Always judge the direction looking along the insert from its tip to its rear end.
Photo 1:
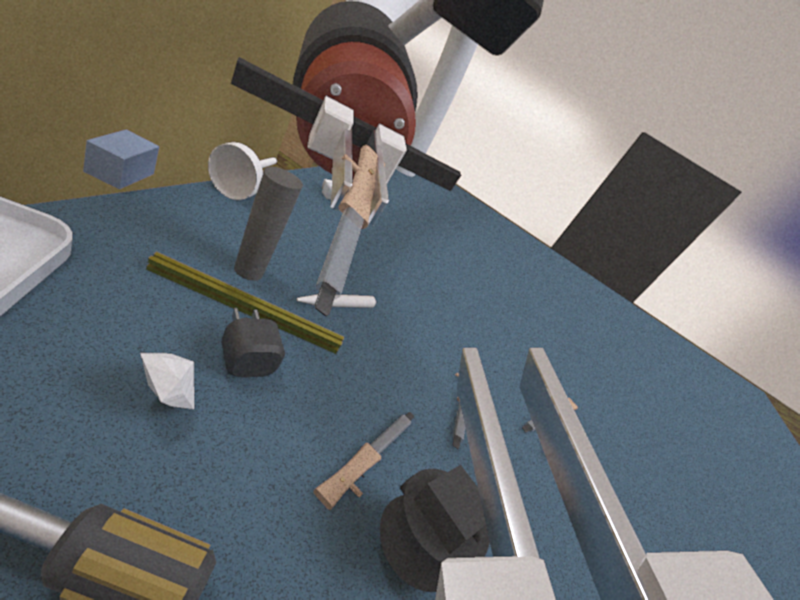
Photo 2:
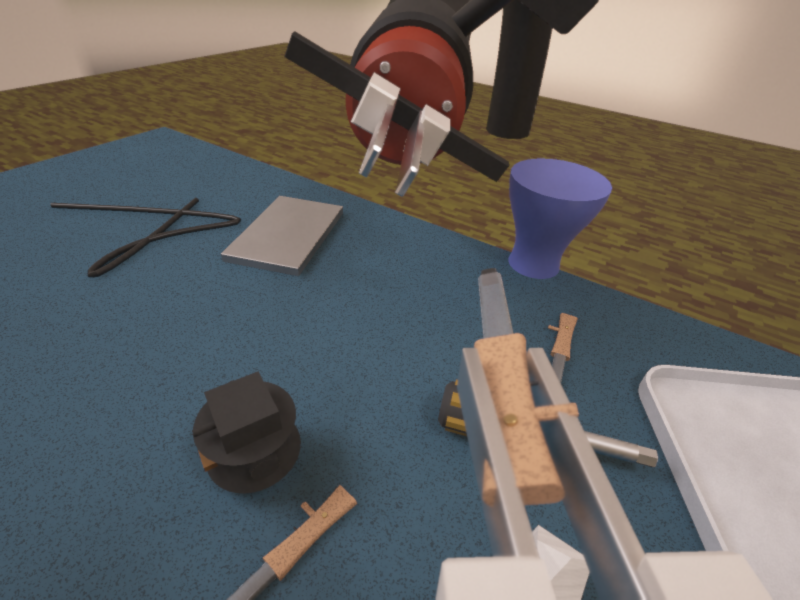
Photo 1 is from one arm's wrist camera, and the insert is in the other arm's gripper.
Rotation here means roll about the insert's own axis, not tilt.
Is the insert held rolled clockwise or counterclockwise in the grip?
Clockwise
